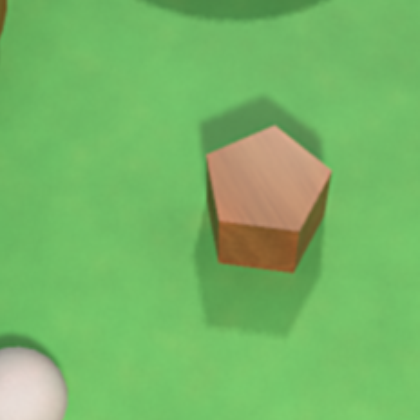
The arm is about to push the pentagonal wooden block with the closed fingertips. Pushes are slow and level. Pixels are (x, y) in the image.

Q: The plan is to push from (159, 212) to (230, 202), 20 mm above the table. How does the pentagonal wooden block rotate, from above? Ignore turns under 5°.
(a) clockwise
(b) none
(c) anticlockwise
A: b
